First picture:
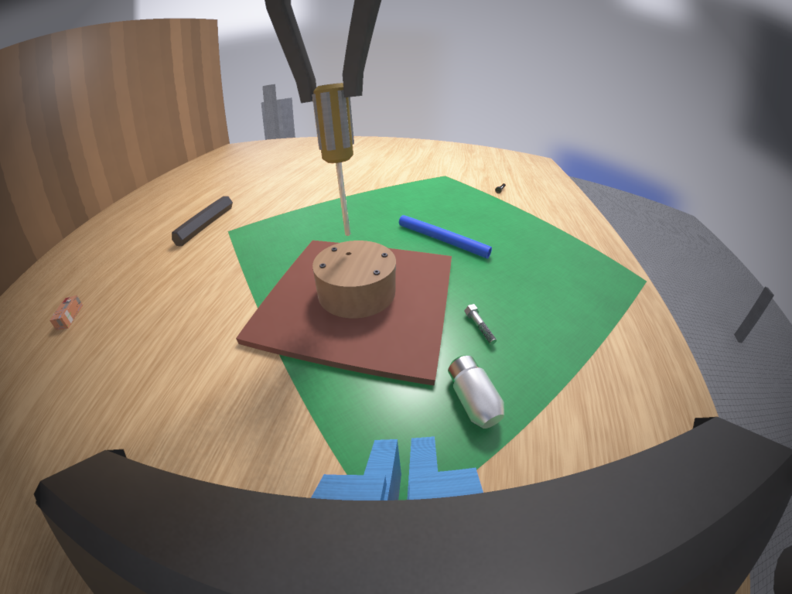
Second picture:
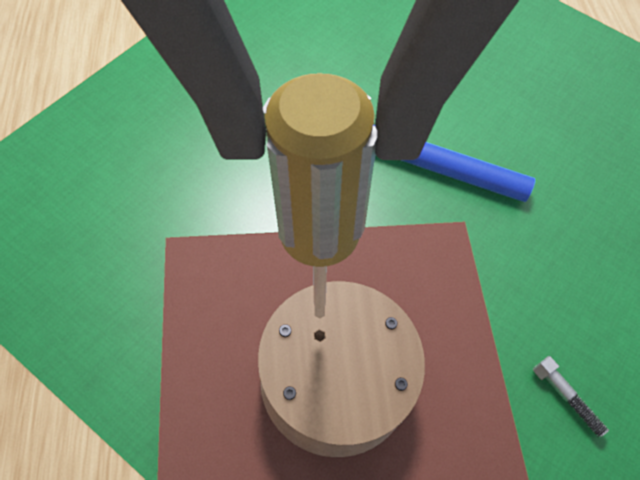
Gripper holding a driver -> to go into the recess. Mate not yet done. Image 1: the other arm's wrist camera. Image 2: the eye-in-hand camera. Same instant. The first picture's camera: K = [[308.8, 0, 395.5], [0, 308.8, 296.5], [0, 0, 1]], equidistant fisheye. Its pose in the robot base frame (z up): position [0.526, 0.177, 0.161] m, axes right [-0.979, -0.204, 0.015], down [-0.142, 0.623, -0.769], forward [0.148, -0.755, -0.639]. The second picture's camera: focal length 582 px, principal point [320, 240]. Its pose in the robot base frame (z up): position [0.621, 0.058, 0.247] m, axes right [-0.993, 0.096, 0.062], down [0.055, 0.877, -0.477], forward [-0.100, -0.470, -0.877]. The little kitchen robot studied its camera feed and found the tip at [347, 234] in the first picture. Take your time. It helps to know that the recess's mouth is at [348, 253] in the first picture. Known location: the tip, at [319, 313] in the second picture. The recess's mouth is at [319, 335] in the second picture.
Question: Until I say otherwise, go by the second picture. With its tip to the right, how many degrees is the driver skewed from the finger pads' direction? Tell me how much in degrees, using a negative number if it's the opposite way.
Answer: 0

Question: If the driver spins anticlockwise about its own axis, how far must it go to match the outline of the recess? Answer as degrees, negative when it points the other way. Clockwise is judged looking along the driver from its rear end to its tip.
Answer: 5

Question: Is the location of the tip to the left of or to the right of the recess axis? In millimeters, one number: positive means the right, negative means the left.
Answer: -1.4

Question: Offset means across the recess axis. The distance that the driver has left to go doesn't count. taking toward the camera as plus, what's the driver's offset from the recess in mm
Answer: -3.1 mm

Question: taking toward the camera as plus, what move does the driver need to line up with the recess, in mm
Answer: +3.1 mm

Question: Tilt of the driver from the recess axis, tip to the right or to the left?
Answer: right

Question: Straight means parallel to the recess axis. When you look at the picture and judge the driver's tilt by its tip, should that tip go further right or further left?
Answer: The tip should go further left.

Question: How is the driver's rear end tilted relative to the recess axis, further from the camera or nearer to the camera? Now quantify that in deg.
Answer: 1 deg nearer

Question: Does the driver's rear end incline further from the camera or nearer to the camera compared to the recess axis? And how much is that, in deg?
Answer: 1 deg nearer
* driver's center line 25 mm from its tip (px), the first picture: [343, 204]
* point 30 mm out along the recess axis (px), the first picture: [345, 218]
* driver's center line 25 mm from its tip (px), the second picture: [319, 285]
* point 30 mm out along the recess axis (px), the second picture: [325, 306]
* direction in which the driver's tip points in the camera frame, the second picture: [0.00, 0.47, 0.88]
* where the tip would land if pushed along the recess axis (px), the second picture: [317, 327]
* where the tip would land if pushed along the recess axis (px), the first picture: [349, 251]

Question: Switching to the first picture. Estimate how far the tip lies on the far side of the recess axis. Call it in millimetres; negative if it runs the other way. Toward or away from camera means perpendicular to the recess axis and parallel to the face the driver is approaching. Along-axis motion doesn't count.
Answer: 3.3

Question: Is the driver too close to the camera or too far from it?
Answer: Too far
